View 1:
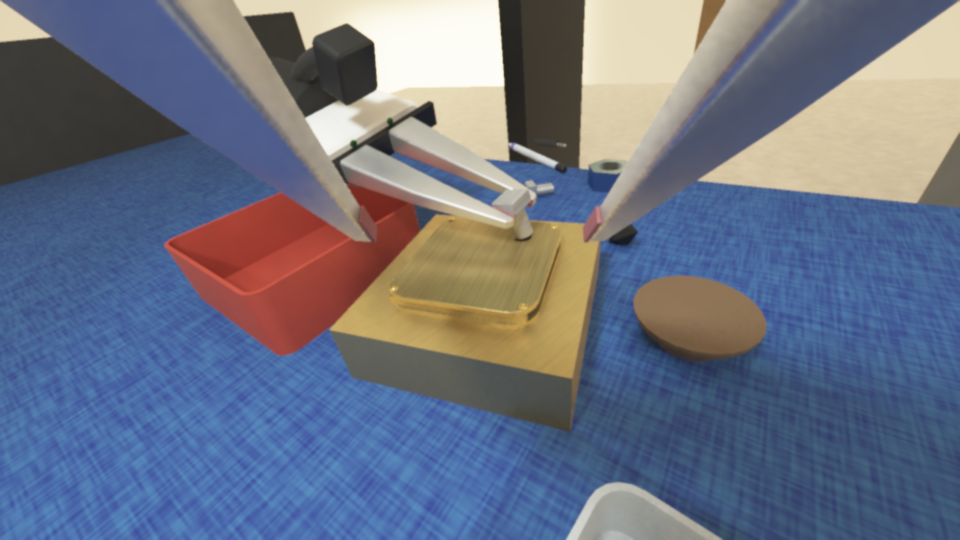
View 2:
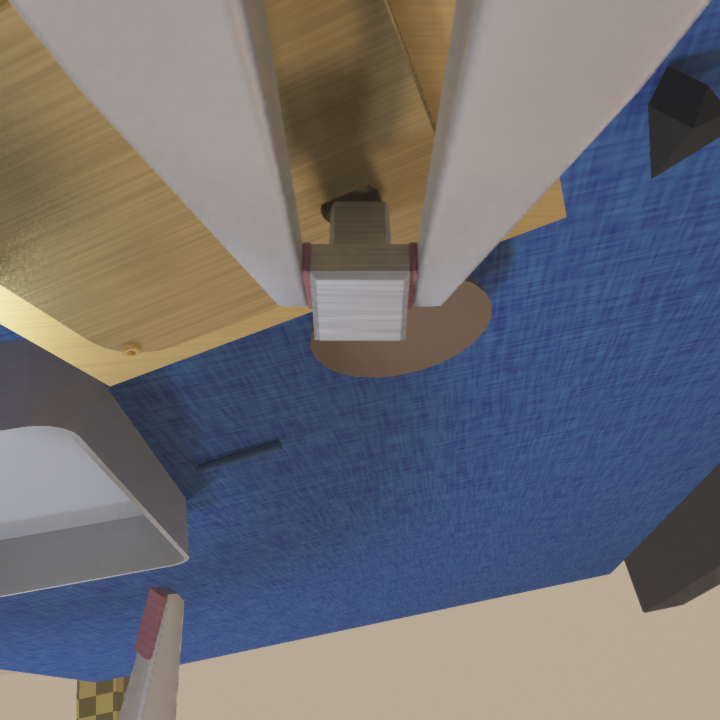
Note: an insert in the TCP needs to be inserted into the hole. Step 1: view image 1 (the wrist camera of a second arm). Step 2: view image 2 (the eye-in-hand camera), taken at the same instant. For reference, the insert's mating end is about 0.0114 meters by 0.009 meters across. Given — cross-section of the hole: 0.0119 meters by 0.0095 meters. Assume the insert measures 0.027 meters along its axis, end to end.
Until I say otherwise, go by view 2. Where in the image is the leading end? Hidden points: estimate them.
[359, 213]

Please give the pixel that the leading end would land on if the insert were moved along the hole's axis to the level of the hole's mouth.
[358, 208]

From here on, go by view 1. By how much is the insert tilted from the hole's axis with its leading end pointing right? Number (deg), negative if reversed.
16

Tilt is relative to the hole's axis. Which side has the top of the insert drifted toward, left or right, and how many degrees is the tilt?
Left, 16°

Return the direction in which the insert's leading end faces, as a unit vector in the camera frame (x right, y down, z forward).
[0.38, 0.76, 0.52]

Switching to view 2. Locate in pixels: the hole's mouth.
[351, 205]

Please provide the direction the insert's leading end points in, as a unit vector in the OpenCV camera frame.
[0.00, -0.74, 0.67]

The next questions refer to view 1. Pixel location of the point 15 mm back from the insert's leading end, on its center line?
[516, 213]

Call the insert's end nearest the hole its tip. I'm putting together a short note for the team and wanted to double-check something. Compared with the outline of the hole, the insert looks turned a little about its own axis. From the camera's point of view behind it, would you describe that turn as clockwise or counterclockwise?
Clockwise

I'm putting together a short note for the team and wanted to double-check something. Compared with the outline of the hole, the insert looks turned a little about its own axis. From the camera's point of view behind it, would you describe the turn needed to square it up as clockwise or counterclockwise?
Counterclockwise

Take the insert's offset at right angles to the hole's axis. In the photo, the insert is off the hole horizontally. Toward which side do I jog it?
The left side

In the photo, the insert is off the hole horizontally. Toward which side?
The right side

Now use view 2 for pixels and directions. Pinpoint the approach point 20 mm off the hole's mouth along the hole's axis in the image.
[370, 289]

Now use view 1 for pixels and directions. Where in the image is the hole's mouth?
[521, 236]

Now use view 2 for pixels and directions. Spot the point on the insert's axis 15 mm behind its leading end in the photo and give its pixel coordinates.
[359, 264]

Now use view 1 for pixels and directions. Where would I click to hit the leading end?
[524, 233]

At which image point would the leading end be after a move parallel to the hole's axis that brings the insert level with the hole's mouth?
[524, 236]

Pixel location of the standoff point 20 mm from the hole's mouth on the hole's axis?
[520, 206]
